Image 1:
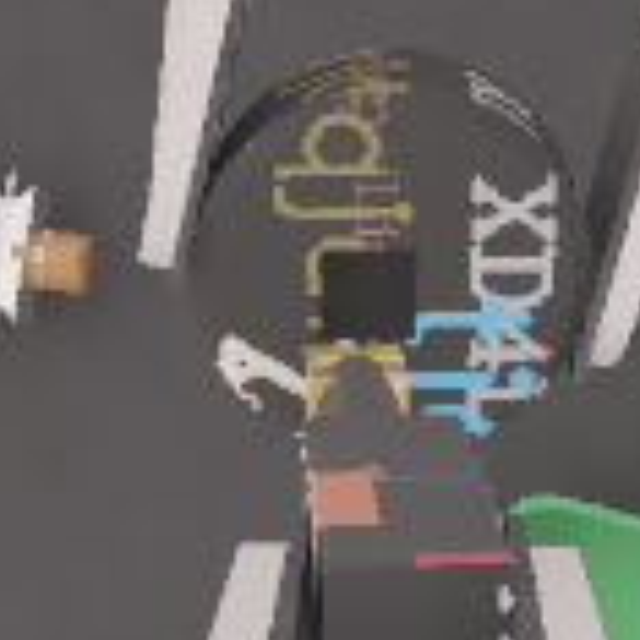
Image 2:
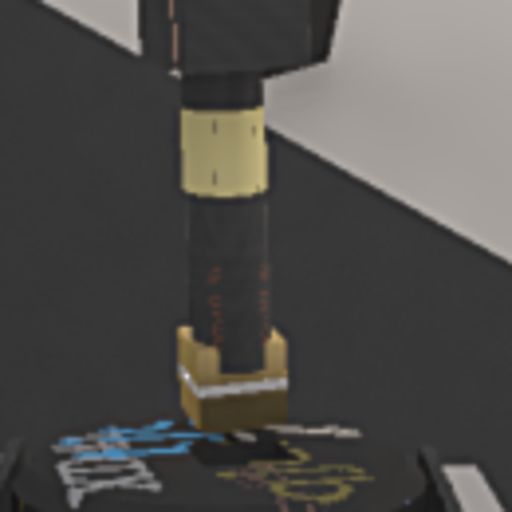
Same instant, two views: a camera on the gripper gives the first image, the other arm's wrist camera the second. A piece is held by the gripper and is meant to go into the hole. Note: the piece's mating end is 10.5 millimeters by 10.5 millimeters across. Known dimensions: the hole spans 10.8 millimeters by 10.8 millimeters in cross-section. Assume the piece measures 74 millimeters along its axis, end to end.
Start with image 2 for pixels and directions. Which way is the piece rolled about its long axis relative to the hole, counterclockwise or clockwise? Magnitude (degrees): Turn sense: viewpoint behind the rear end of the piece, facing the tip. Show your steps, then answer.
Across its tip, its midline runs from (192,422) to (273,412)
Matched to the hole, that would run from (192,422) to (273,412)
So it's rolled about 0°
Answer: 0°

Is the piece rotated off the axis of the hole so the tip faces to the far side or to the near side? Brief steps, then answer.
If it were straight, the piece would be seen about 79° from end-on
It's seen about 71° from end-on
Its rear end leans 79 - 71 = 8° to the near side, so its tip points to the far side
Answer: Far side

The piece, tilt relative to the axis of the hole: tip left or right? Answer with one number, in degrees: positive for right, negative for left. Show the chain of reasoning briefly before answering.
Tip at (233,417)
30 mm back along its center line: (224,169)
If it were straight, that would be at (232,166)
The difference has a component of 8.2 px left
At about 8.57 px/mm, that's 8.2 / 8.57 = 1.0 mm
Its rear end leans asin(1.0 / 30) = 2° that way, so its tip points right
Answer: 2

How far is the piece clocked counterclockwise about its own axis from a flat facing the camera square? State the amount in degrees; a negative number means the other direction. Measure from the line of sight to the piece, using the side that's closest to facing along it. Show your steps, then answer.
Across its tip, its midline runs from (192,422) to (273,412)
Square to the camera, that would run from (191,419) to (275,415)
So it's rolled about 13° counterclockwise
Answer: 13

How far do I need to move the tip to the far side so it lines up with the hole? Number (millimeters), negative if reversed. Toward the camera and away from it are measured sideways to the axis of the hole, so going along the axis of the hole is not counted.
-11.1

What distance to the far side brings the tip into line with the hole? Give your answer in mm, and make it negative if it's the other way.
-11.1
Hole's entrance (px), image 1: (368,294)
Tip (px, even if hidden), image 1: (351,389)
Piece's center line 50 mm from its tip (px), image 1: (391,582)
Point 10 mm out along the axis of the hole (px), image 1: (369,331)
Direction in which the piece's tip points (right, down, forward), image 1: [-0.10, -0.25, 0.96]
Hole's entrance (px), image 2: (241,452)
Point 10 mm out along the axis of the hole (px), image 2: (240,363)
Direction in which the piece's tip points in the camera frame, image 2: [0.04, 0.98, 0.19]
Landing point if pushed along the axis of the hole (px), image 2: (233,431)
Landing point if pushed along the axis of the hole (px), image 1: (351,383)

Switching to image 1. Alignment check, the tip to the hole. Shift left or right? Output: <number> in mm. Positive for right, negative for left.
2.1
